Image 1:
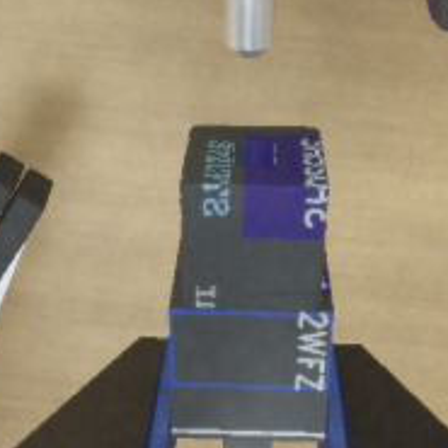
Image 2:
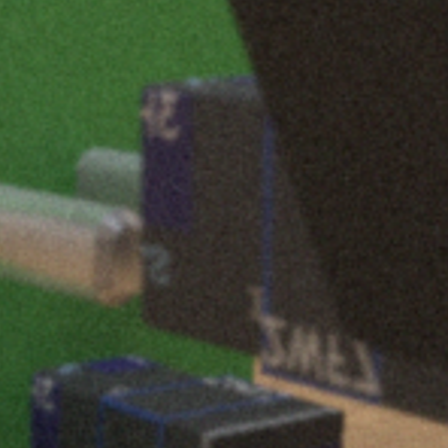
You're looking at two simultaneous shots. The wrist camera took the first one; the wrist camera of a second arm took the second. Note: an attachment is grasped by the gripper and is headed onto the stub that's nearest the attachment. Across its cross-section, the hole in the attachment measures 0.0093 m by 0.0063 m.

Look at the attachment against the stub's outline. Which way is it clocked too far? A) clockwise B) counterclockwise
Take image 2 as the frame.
B
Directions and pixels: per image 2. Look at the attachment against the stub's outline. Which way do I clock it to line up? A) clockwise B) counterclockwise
A
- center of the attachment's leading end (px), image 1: (254,153)
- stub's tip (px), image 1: (248,50)
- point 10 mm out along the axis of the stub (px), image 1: (246,127)
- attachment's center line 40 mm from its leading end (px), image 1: (248,409)
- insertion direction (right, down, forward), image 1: [0.01, -0.86, -0.50]
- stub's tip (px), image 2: (128,260)
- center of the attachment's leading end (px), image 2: (217,197)
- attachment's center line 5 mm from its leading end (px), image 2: (257,204)
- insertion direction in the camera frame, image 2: [-0.55, -0.12, 0.83]
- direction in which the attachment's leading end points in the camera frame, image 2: [-0.56, -0.11, 0.82]
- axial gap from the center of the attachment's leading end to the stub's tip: 10.9 mm
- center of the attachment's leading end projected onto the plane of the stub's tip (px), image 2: (138,184)
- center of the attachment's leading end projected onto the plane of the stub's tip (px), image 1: (257,67)
